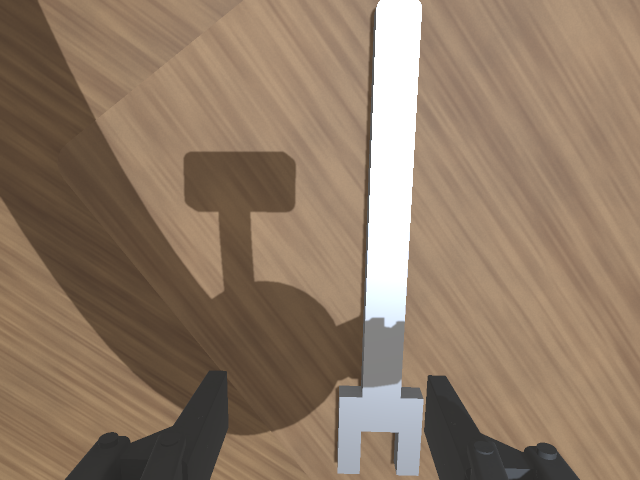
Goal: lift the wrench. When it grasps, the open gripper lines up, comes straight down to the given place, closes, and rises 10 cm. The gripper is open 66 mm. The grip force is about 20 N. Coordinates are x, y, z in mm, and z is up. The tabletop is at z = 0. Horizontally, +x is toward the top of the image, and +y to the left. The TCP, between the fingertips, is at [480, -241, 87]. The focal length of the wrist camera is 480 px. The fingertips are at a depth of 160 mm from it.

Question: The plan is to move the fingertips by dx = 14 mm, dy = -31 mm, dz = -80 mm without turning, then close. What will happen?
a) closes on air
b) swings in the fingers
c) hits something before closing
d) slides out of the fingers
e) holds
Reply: e

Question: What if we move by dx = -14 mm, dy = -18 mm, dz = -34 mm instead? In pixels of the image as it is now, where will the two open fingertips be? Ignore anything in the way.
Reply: [291, 387] and [453, 391]

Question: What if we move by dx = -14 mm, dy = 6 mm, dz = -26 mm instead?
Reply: [227, 396] and [395, 399]
